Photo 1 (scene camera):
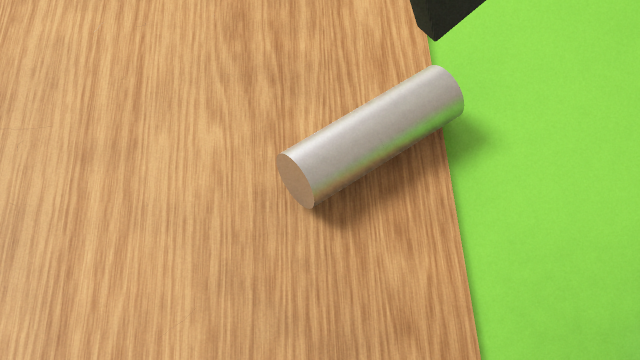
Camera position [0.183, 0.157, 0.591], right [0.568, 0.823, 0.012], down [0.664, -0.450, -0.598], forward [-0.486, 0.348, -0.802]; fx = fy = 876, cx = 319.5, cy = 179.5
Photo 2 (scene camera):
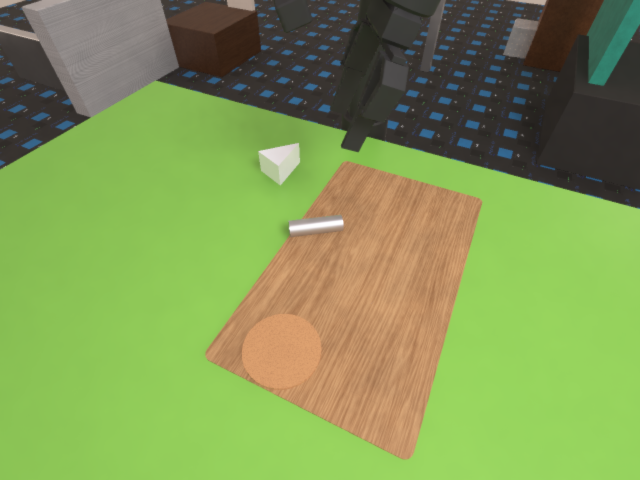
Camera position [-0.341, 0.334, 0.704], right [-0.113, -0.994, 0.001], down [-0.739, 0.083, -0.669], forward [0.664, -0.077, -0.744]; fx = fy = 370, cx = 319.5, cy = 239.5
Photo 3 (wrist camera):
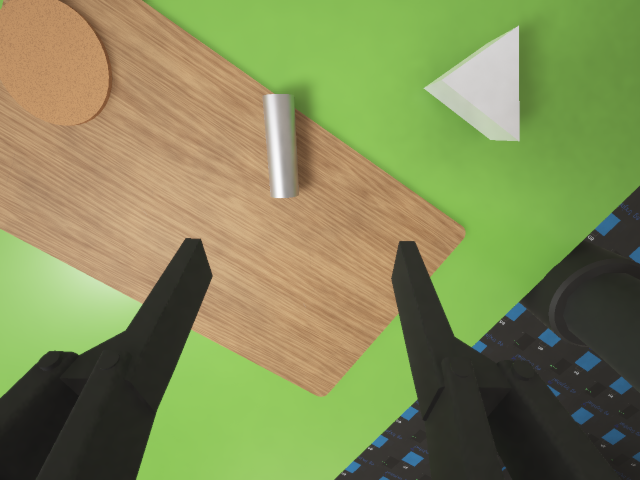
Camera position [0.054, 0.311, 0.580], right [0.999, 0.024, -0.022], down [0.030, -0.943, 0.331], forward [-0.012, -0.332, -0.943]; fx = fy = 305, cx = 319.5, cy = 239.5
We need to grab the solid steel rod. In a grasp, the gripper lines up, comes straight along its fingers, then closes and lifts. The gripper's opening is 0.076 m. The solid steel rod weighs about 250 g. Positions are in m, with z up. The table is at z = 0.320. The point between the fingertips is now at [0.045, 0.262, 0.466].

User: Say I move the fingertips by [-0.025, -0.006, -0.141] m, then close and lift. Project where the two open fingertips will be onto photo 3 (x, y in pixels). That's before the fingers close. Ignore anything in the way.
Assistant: [240, 199] and [329, 200]

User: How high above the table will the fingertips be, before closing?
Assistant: 0.006 m

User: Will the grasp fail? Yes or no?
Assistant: No

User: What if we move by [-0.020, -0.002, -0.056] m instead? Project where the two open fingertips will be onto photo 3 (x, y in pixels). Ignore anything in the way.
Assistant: [208, 223] and [339, 224]

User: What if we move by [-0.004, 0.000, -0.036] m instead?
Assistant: [225, 231] and [372, 233]

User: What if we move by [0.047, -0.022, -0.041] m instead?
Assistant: [321, 268] and [459, 270]
